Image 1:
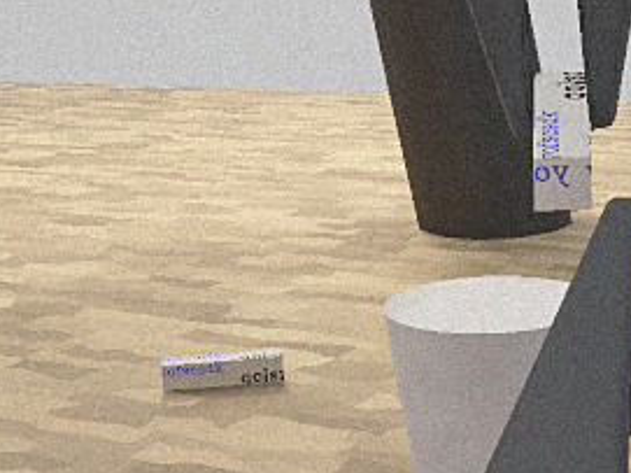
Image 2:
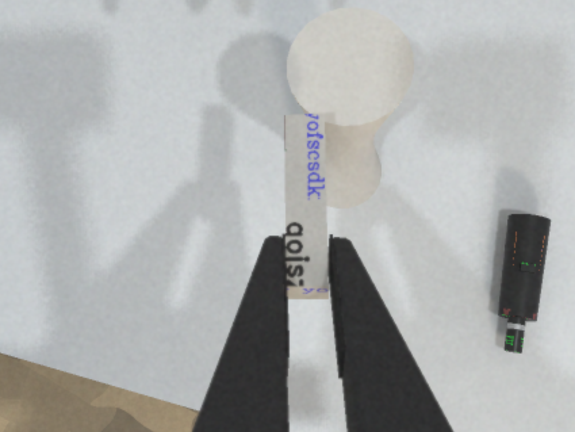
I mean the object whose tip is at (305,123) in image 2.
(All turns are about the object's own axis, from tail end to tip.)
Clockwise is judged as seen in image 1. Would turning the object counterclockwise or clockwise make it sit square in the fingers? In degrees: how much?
5.3 degrees counterclockwise

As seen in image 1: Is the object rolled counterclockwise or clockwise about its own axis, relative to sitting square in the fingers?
Clockwise
